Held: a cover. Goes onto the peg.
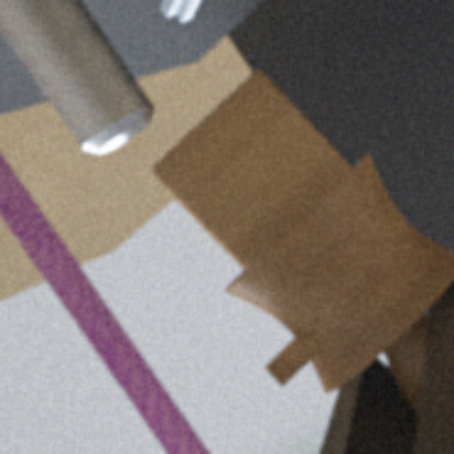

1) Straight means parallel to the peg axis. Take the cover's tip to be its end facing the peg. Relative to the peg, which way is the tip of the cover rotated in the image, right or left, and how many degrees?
Left, 10 degrees
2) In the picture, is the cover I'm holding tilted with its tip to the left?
Yes
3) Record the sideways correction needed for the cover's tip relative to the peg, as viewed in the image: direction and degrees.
Right, 10°
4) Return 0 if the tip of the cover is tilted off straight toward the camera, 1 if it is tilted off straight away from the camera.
0
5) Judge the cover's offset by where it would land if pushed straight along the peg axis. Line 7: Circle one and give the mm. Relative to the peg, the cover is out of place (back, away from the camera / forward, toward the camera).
Back, away from the camera, 6.9 mm
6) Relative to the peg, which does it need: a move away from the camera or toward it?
toward
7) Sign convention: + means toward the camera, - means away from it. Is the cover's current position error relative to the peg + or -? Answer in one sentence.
The error is -.
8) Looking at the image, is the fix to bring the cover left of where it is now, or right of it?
The fix is to bring it left.
